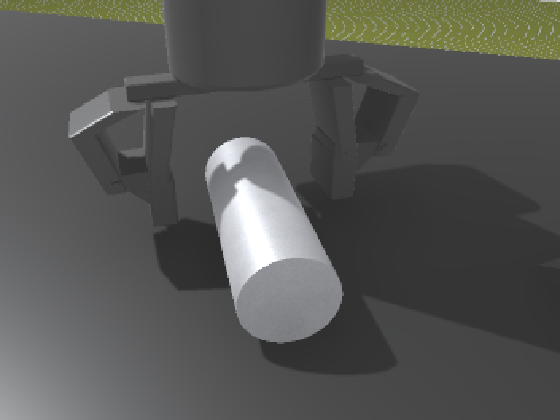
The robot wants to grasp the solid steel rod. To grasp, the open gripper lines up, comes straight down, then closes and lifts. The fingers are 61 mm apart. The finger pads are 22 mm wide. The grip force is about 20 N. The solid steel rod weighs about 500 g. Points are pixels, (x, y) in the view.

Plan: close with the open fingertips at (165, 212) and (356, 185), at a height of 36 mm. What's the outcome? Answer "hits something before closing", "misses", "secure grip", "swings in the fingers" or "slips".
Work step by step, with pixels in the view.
Way in: clear.
Between the pads: nothing. They close 4 mm short of it.
Answer: misses
